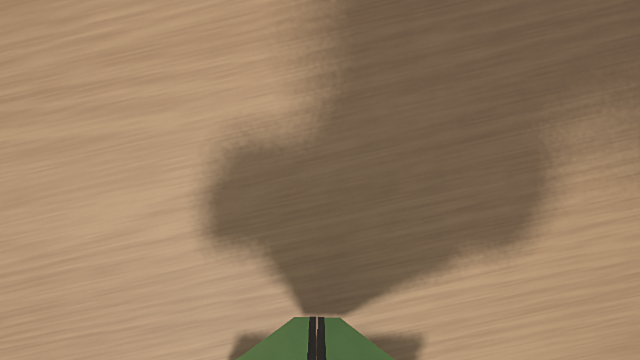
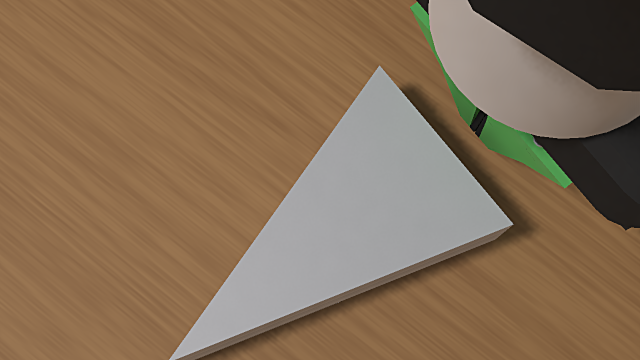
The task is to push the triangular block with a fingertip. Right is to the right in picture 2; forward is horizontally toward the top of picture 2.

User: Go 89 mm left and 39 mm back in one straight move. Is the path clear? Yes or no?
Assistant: No
